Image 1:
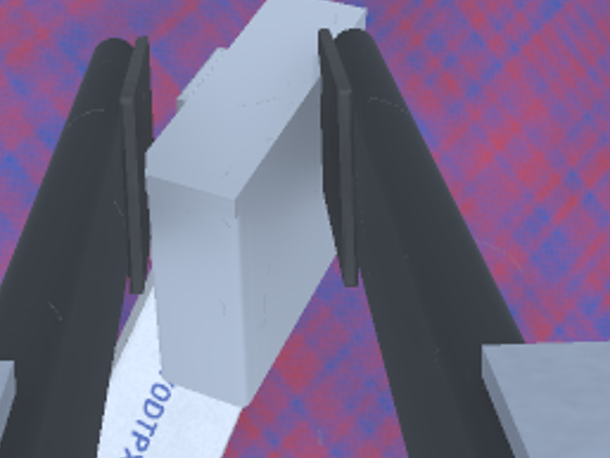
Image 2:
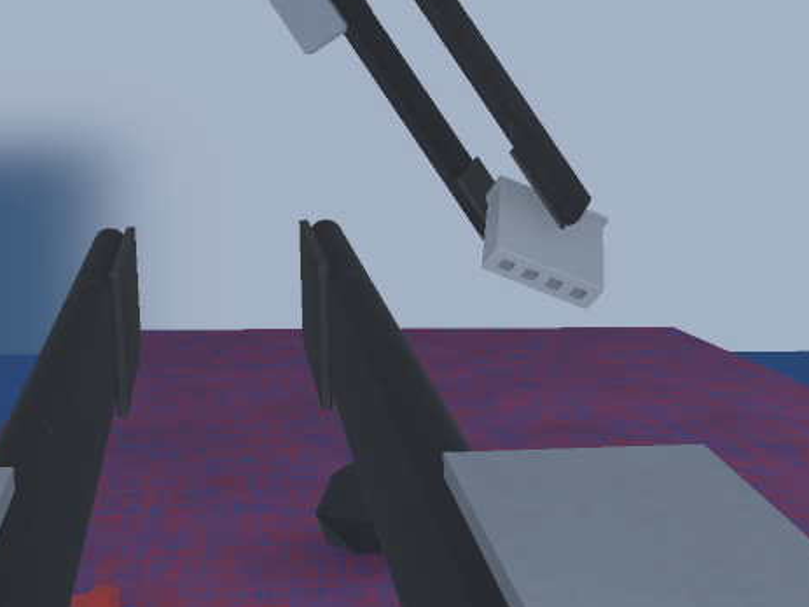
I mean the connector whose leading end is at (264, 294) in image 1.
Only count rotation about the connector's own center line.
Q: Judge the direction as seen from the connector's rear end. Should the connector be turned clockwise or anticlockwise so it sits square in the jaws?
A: anticlockwise

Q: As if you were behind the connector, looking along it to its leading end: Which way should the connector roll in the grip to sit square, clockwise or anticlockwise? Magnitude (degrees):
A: anticlockwise, 26°

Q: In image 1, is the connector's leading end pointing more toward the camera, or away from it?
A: away
